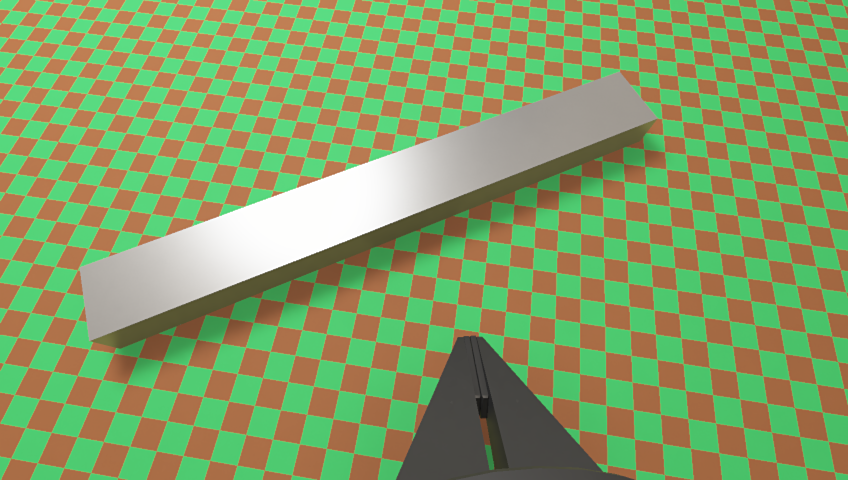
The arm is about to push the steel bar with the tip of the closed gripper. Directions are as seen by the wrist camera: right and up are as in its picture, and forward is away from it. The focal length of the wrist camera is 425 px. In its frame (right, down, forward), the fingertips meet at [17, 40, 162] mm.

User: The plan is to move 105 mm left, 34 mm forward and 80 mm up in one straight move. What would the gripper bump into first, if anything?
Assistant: The steel bar
